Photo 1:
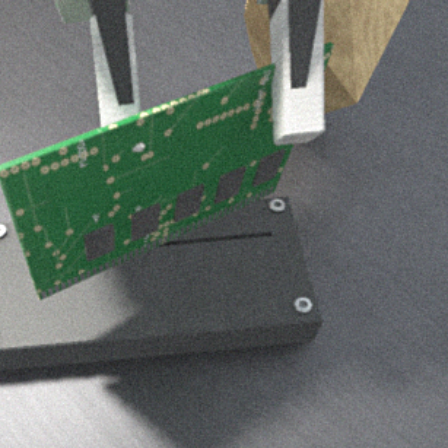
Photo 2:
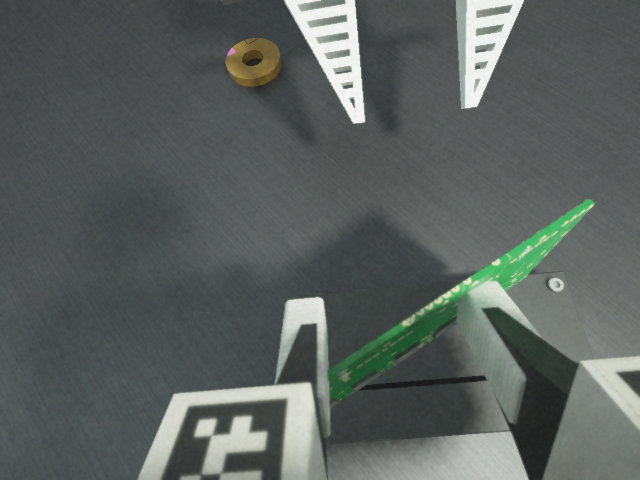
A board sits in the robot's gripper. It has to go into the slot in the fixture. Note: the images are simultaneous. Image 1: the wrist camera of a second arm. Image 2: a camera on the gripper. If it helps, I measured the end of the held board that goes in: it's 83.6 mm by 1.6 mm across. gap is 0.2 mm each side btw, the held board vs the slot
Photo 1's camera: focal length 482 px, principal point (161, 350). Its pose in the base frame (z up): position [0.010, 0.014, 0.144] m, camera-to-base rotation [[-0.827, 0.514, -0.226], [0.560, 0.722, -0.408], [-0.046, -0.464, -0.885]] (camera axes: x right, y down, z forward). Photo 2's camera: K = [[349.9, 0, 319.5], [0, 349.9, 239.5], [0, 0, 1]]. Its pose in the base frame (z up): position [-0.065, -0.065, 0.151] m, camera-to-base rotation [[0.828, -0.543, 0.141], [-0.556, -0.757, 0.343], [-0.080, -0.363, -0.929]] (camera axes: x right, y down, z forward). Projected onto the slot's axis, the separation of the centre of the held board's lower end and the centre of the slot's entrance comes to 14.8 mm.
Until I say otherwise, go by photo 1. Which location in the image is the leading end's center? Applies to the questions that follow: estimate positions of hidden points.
(164, 241)
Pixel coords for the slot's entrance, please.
(151, 245)
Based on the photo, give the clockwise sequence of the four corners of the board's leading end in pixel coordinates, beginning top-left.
(43, 294), (266, 191), (269, 195), (46, 298)
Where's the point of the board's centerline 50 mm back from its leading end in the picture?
(182, 99)
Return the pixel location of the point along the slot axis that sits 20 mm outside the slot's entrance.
(146, 202)
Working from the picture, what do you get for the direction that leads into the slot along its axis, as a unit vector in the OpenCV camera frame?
[0.05, 0.46, 0.88]
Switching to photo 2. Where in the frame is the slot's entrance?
(428, 382)
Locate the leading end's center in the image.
(417, 346)
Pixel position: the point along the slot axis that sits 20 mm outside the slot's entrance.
(441, 383)
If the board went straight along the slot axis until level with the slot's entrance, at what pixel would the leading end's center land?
(410, 350)
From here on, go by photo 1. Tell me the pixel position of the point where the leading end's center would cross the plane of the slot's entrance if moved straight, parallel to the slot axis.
(166, 270)
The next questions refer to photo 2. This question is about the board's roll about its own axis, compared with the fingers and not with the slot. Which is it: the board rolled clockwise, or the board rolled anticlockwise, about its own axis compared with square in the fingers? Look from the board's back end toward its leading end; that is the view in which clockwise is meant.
anticlockwise
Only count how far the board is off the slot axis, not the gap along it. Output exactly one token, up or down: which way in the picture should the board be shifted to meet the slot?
down
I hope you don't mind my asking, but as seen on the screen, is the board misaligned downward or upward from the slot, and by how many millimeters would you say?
Upward, 11 mm
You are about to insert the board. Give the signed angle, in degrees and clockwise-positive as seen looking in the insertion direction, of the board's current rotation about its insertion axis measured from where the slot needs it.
-26.7°
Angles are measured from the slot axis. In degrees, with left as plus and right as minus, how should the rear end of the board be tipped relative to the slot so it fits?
-6.8°
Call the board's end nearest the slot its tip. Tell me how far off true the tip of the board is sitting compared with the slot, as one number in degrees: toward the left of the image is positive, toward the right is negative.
-6.8°
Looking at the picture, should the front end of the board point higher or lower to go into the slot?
higher
